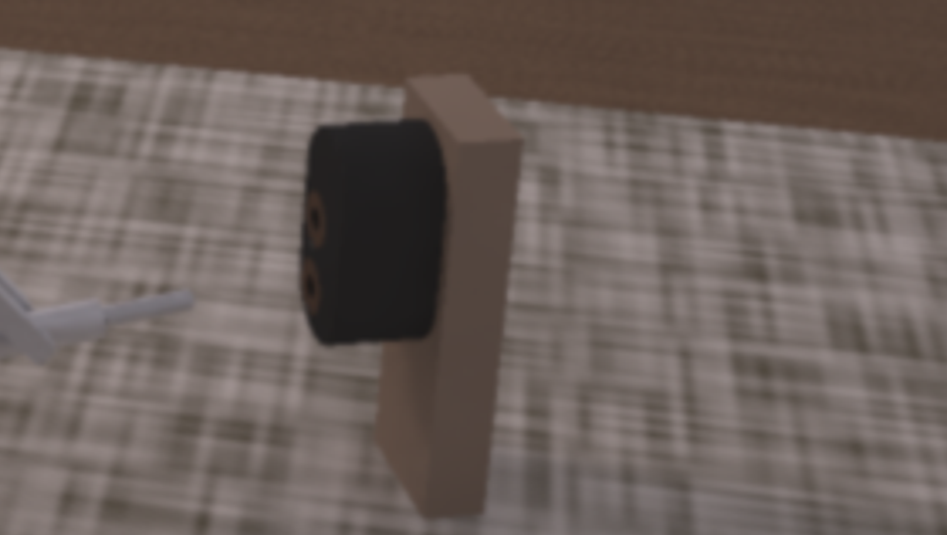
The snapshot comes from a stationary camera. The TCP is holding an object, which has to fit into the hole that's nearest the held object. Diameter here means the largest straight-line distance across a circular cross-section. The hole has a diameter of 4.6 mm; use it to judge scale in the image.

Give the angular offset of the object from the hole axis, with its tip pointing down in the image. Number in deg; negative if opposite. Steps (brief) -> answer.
Tip at (192, 299)
20 mm back along its center line: (89, 320)
If it were straight, that would be at (87, 306)
The difference has a component of 13.5 px down in the image
At about 5.48 px/mm, that's 13.5 / 5.48 = 2.5 mm
Its back end leans asin(2.5 / 20) = 7° that way, so its tip points up in the image
So: -7
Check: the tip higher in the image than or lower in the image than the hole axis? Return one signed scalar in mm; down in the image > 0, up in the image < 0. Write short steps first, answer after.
Tip at (192, 299), hole at (310, 286)
Gap along the axis ≈ 22.9 mm
Pushed straight in, it lands at (311, 290)
Its miss has a component of 4.0 px down in the image
Scale that way ≈ 5.41 px/mm
Offset = 4.0 / 5.41 = 0.7 mm
So: 0.7
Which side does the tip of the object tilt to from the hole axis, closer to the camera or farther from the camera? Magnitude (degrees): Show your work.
If it were straight, the object would be seen about 75° from end-on
It's seen about 75° from end-on
Its back end leans 75 - 75 = 0°
So: 0°
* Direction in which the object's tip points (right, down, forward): [0.97, -0.17, 0.17]
